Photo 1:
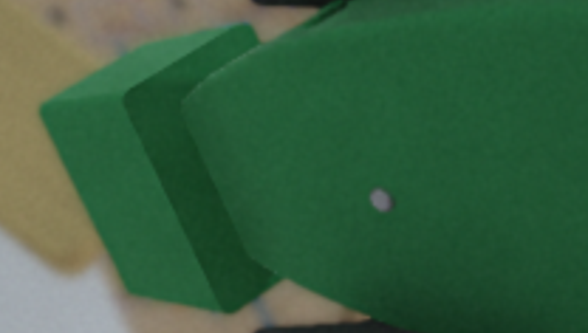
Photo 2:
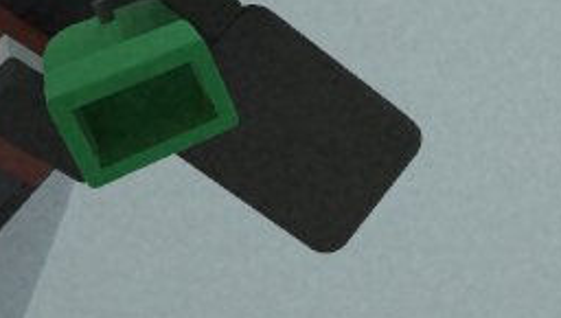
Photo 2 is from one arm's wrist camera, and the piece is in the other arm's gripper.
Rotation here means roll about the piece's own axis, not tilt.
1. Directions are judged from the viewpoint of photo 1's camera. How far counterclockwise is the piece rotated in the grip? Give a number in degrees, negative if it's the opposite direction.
28.3
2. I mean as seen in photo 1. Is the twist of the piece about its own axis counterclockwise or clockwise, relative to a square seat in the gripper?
counterclockwise
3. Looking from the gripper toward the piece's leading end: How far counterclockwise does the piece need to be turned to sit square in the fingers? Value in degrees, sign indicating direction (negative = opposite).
-28.3
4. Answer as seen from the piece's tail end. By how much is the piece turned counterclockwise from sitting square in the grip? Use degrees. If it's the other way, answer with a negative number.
28.3
